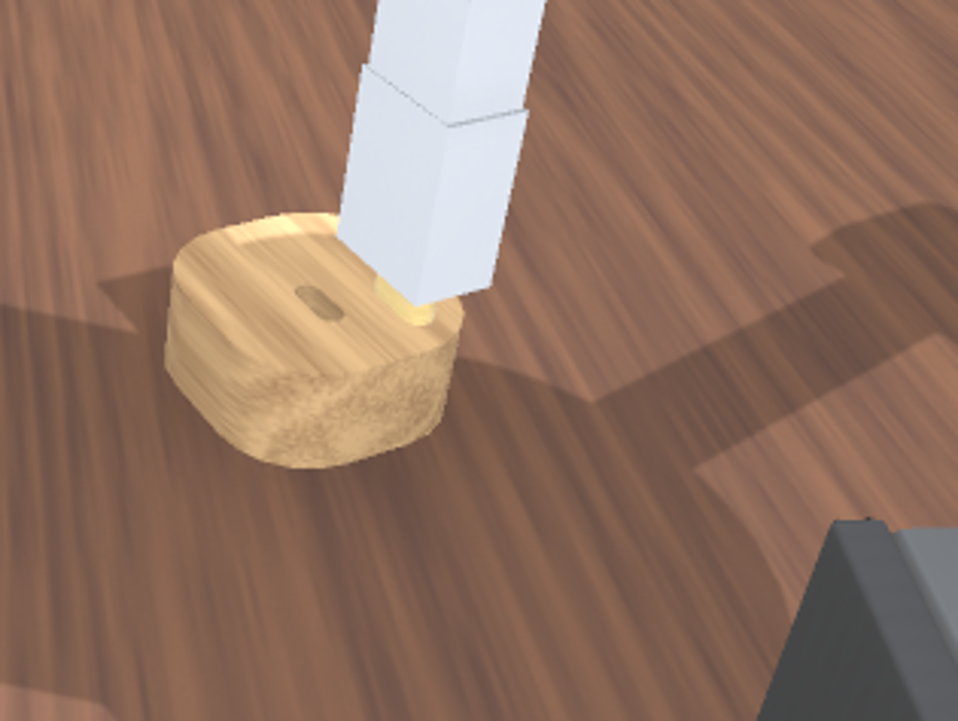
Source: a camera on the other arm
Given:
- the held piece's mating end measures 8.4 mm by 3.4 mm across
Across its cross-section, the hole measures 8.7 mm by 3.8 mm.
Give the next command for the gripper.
Move the held piece 9.6 mm to the left and 28.2 mm further from the camera. Then slide it straight in.
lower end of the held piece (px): [403, 305]
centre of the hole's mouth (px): [319, 303]
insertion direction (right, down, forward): [-0.06, 0.83, 0.56]
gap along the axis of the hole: 20.2 mm
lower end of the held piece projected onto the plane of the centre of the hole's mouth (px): [376, 452]
